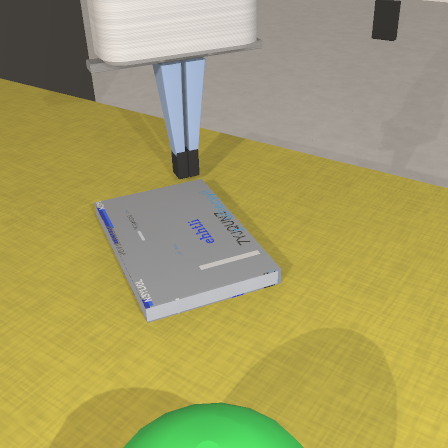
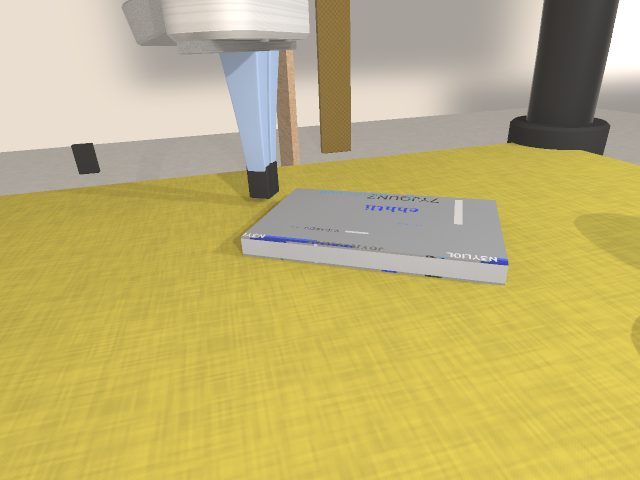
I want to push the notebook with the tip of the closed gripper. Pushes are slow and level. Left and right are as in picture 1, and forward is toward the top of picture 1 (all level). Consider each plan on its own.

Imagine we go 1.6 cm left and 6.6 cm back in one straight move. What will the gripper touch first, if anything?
The notebook

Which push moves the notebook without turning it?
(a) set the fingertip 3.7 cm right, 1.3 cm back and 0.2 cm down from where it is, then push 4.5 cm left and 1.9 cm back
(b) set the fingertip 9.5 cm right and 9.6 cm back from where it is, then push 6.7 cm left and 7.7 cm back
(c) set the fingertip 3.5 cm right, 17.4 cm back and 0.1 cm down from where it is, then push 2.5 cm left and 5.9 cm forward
(c)

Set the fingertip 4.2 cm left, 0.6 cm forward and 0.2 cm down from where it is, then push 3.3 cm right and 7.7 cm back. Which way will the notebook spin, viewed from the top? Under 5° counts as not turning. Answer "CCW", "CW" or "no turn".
no turn

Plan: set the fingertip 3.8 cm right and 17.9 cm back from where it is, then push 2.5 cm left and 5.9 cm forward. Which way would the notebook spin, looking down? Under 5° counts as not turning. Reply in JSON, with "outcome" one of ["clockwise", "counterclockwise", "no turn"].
{"outcome": "no turn"}

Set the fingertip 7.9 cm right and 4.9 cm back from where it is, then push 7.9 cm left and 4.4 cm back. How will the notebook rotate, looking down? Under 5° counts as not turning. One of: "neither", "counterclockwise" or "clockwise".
neither

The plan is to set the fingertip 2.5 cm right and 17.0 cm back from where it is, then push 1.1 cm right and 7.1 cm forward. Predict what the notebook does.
It slides, and turns counterclockwise by about 20° (seen from above).

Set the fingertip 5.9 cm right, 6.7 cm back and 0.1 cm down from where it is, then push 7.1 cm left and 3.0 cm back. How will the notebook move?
It slides along with almost no turn.

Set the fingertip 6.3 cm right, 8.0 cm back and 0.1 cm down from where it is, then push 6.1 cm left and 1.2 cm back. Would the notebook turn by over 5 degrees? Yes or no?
No
